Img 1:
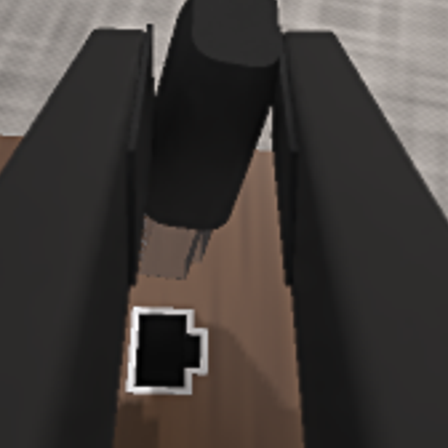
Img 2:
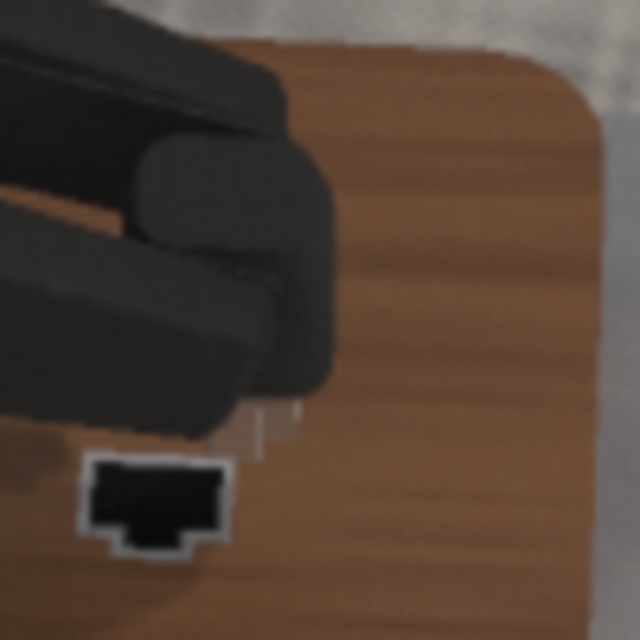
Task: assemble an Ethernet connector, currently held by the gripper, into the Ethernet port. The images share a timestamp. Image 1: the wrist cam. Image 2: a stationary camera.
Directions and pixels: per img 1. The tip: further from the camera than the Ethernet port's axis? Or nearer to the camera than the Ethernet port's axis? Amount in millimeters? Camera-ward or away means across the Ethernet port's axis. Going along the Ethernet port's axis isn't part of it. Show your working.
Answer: Img 1: tip at [163, 244], Ethernet port at [161, 349]
Img 2: tip at [236, 407], Ethernet port at [156, 496]
Let g be the gap along the axis, d the offset away from img 1's camera, and s the offset to the right in img 1
s ≈ -1.2 mm
In img 1 it looks 14.3 mm out along the axis: 0.55 g + 0.83 d = 14.3
In img 2 it looks 7.5 mm across the axis (right is positive): 0.99 d - 0.11 s = 7.5
Solving: g = 14.8 mm, d = 7.4 mm
Final answer: Further, 7.4 mm
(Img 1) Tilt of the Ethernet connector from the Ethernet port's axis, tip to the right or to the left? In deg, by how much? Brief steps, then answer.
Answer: Tip at [163, 244]
30 mm back along its center line: [210, 101]
If it were straight, that would be at [177, 95]
The difference has a component of 32.6 px to the right
At about 7.82 px/mm, that's 32.6 / 7.82 = 4.2 mm
Its top leans asin(4.2 / 30) = 8° that way, so its tip points to the left
Final answer: Left, 8 degrees
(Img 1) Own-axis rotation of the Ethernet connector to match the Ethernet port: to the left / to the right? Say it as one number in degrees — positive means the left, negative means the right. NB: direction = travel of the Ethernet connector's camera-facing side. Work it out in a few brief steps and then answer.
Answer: Across its tip, its midline runs from [133, 240] to [193, 248]
Matched to the Ethernet port, that would run from [133, 240] to [193, 248]
So it's rolled about 0°
Final answer: 0
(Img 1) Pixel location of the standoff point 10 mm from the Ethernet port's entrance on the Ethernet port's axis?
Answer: [165, 308]
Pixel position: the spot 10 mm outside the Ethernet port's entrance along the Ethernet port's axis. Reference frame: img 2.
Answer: [155, 439]
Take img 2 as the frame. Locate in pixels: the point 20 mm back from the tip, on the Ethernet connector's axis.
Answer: [232, 313]
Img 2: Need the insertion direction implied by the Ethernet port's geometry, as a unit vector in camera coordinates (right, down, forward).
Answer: [0.00, 0.52, 0.85]
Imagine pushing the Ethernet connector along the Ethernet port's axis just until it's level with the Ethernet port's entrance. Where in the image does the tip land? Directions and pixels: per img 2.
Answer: [236, 492]
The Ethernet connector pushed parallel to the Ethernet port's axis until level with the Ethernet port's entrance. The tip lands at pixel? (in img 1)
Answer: [157, 306]
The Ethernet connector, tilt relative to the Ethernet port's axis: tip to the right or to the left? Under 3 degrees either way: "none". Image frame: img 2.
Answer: none
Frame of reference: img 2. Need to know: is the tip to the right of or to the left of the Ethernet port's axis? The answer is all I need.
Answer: Right
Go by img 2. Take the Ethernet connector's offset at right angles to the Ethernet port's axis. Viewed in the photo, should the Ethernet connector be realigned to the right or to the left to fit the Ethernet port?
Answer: Left
